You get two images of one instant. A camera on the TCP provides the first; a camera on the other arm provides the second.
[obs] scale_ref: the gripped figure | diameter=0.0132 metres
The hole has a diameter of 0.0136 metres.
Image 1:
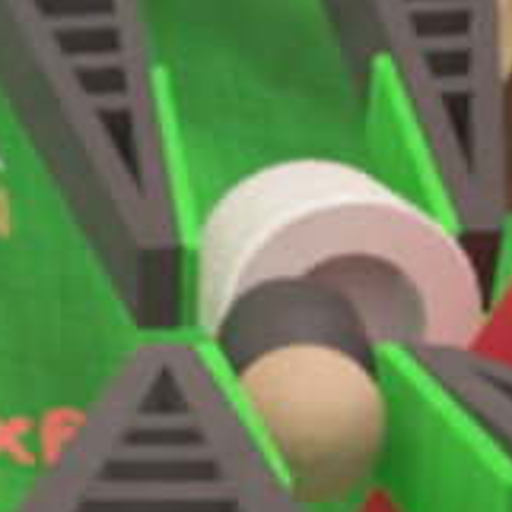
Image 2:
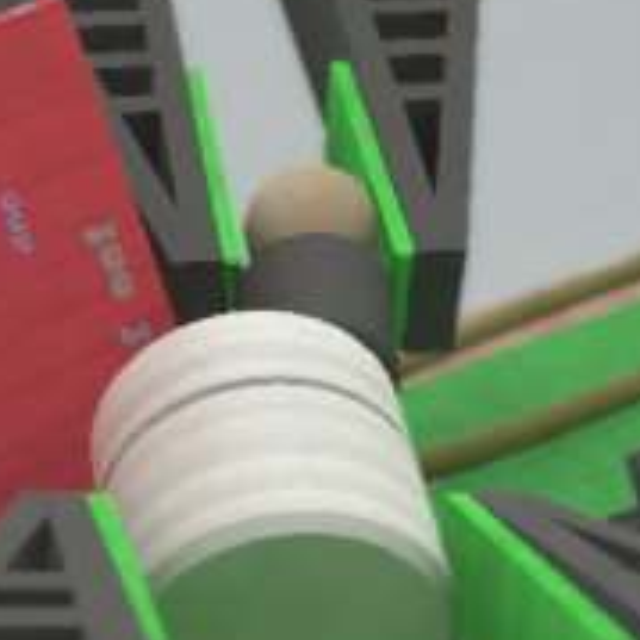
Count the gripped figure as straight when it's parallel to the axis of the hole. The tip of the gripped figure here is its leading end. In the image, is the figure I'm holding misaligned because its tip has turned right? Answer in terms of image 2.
No
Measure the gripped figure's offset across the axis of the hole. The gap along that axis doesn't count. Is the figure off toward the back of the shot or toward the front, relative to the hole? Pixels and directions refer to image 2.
Toward the back
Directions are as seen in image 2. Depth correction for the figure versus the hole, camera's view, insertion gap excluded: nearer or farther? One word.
nearer
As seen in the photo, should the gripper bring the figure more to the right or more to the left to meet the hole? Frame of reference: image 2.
It should bring it more to the left.
